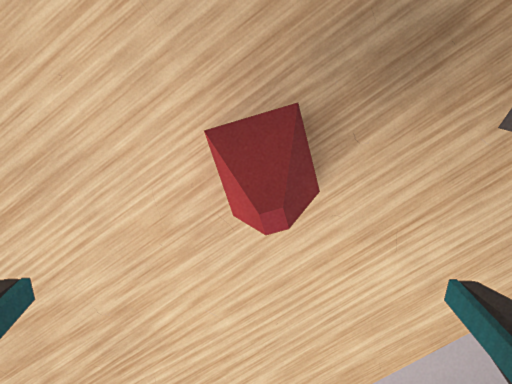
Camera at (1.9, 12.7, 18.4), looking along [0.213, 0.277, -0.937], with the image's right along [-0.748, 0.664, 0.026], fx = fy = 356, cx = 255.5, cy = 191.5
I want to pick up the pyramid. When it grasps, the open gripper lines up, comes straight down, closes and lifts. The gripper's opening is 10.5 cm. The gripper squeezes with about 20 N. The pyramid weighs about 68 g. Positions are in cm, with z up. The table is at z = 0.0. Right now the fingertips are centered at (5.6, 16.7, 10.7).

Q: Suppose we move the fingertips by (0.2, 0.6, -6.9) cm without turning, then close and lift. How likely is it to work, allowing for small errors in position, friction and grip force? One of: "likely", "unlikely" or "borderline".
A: likely

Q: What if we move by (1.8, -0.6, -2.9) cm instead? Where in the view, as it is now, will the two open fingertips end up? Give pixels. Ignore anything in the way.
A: (34, 255) and (347, 257)

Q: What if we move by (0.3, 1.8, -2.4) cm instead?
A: (112, 283) and (426, 284)
